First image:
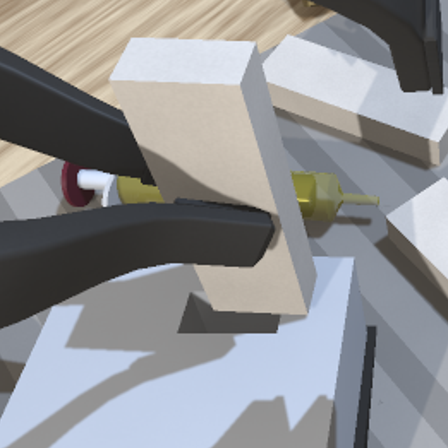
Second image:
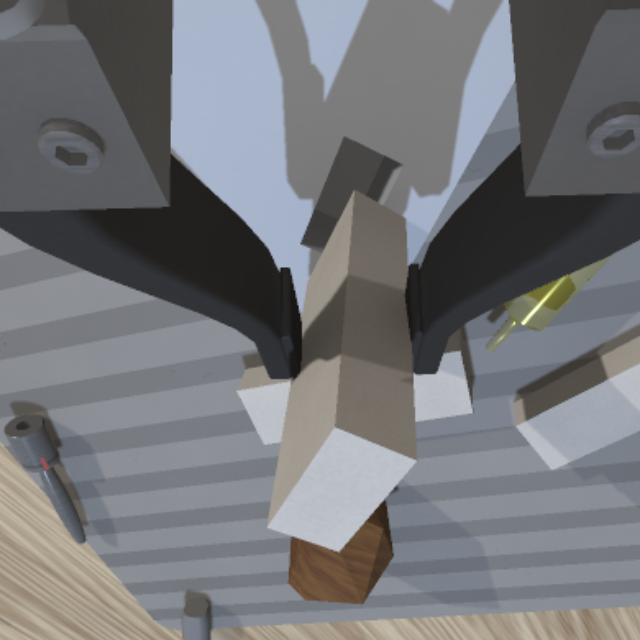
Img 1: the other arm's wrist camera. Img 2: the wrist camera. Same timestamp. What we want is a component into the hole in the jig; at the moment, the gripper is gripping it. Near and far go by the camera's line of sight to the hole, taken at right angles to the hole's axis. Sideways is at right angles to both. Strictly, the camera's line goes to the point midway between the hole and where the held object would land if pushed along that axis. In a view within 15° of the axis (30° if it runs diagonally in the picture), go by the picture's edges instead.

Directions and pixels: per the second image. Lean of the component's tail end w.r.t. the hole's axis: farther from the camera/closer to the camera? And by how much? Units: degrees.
2° closer
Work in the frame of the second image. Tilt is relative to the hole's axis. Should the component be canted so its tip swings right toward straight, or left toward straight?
Left
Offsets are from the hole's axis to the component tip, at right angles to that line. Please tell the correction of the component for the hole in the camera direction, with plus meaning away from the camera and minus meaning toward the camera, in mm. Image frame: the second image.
-9 mm
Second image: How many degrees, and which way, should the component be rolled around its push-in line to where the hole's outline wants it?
3° counterclockwise.
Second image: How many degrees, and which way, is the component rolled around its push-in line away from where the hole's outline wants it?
3° clockwise.
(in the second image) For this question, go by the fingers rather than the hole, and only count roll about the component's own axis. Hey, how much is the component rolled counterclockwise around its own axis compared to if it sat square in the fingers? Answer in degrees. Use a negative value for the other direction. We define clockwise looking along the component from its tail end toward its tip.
-29
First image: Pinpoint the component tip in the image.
(266, 292)
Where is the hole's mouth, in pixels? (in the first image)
(232, 311)
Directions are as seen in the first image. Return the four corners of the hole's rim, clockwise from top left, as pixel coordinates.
(190, 291), (285, 291), (276, 333), (177, 333)
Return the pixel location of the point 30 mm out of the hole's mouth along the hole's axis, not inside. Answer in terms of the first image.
(201, 226)
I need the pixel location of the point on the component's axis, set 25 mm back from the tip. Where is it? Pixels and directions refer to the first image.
(243, 226)
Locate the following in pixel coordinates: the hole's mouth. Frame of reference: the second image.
(349, 206)
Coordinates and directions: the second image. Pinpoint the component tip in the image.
(354, 251)
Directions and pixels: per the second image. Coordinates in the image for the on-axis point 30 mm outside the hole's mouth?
(352, 285)
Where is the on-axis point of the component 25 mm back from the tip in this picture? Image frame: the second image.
(350, 315)
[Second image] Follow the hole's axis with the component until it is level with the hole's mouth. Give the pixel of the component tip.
(354, 247)
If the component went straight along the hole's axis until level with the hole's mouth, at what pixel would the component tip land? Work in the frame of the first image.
(267, 297)
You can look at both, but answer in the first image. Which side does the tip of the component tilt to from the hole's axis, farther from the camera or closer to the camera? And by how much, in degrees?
3° farther
